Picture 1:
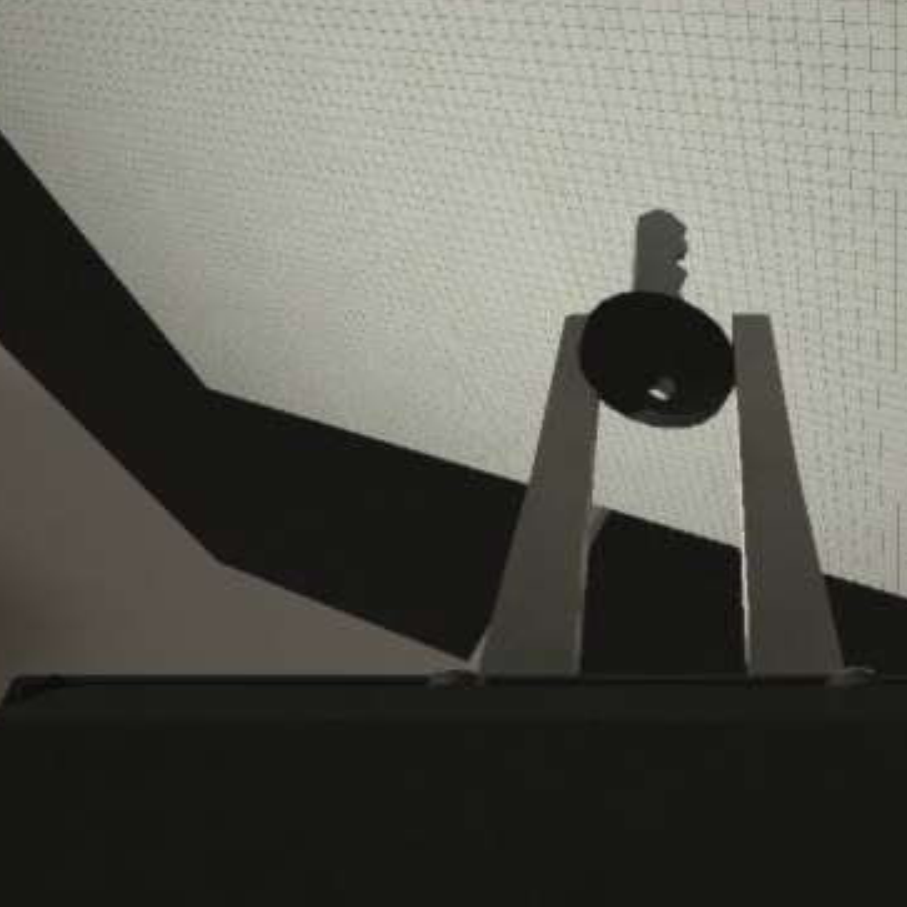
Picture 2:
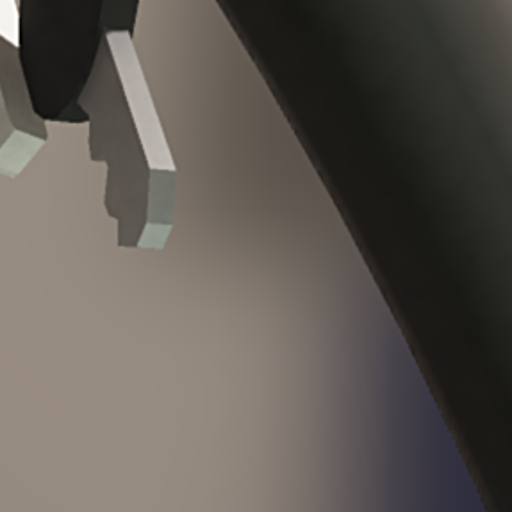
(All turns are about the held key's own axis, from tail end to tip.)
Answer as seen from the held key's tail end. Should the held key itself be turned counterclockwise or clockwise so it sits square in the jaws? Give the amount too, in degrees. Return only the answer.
counterclockwise, 18.2°
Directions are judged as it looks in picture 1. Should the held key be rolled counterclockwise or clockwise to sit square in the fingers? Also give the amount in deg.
counterclockwise, 18.2°
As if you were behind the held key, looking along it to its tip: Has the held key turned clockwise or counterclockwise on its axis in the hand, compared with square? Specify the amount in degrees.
clockwise, 18.2°
